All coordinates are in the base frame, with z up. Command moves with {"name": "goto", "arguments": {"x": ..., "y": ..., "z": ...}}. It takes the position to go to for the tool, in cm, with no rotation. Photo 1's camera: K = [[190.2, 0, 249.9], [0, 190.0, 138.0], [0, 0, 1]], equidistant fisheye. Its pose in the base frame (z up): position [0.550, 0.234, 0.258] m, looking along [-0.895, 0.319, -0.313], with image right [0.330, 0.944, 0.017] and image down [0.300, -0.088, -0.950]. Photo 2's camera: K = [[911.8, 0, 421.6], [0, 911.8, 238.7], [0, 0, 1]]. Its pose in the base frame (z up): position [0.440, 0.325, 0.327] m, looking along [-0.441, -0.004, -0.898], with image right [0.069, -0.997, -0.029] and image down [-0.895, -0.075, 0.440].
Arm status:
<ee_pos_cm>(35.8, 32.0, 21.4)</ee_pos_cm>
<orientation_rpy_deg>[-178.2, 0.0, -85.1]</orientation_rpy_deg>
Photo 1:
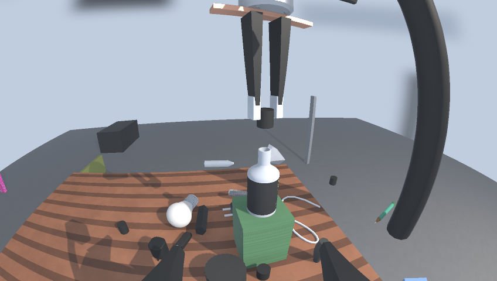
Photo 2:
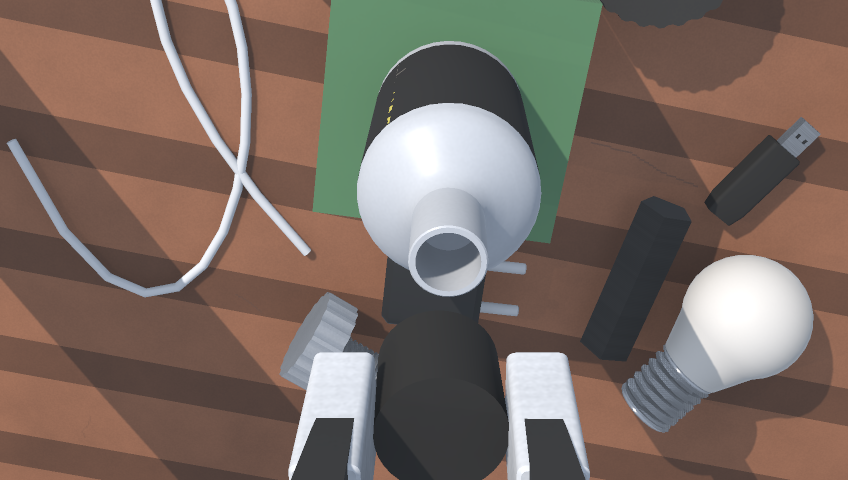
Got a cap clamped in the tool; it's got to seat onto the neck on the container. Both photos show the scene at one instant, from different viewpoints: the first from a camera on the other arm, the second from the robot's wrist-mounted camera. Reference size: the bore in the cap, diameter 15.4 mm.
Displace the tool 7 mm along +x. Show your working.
Now at (35.8, 32.0, 21.4)
Move by (0.7, 0.0, 0.0)
x: 35.8 + 0.7 = 36.5
y: 32.0 + 0.0 = 32.0
z: 21.4 + 0.0 = 21.4
Answer: {"name": "goto", "arguments": {"x": 36.5, "y": 32.0, "z": 21.4}}

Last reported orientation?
[-178.2, 0.0, -85.1]

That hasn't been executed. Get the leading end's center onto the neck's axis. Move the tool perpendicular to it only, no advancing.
{"name": "goto", "arguments": {"x": 36.2, "y": 31.9, "z": 21.4}}
